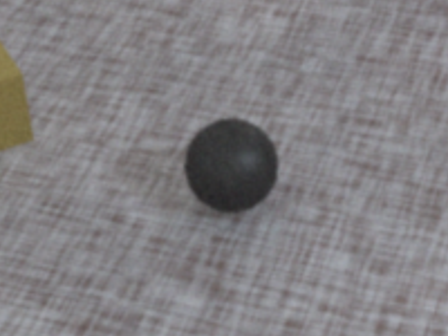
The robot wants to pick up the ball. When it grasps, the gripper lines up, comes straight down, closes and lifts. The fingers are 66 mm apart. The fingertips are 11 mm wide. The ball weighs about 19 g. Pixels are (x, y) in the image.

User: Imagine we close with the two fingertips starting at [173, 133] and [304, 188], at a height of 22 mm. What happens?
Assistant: It's held firmly, and lifts cleanly.
